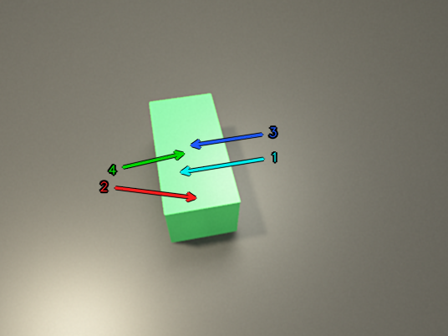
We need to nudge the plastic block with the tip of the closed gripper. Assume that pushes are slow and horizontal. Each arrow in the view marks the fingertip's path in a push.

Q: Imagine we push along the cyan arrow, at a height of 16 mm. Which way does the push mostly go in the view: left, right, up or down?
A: left

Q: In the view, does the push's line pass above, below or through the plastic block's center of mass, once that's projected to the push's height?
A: Through it

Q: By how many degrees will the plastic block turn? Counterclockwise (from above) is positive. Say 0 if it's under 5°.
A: 0
